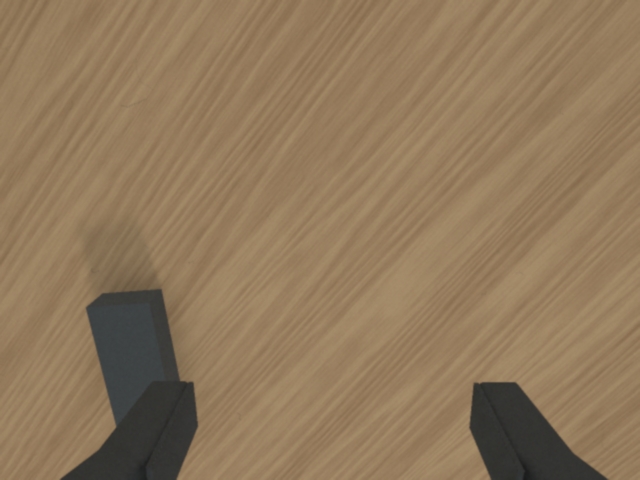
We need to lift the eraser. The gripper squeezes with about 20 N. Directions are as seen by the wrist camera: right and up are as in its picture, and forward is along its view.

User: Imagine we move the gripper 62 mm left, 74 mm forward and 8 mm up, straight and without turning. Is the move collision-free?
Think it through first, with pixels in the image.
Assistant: Path of the gripper's tip: (332, 404) to (167, 316)
Height above the table: 60 mm to -12 mm
After 66 mm, a finger hits the eraser at (111, 351).
Answer: No.

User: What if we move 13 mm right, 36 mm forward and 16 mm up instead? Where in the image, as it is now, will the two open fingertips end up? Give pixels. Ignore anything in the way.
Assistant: (268, 311) and (473, 310)

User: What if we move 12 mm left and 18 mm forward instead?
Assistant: (168, 379) and (402, 380)

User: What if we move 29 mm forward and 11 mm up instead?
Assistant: (222, 330) and (438, 330)

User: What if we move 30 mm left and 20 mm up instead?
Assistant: (65, 318) and (338, 318)
